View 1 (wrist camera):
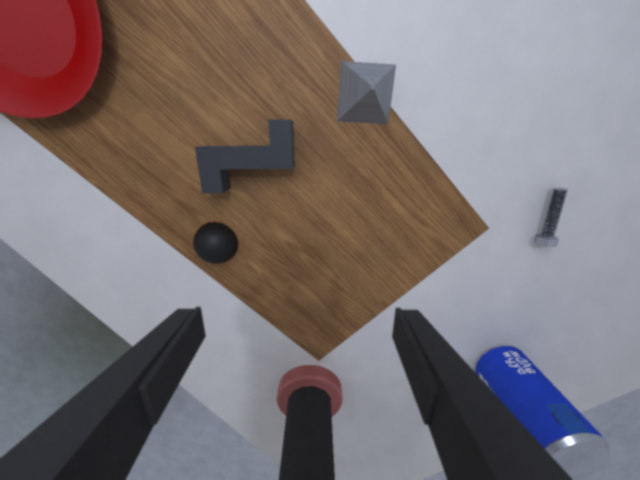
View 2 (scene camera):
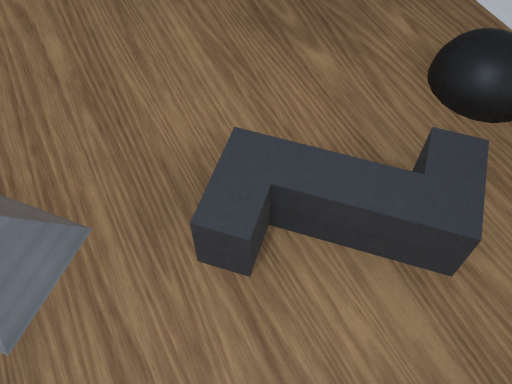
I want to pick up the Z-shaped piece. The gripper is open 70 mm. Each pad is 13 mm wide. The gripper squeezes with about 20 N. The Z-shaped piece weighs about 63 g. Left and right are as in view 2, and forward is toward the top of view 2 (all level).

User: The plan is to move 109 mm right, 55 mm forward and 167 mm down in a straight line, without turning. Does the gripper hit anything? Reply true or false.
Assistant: false
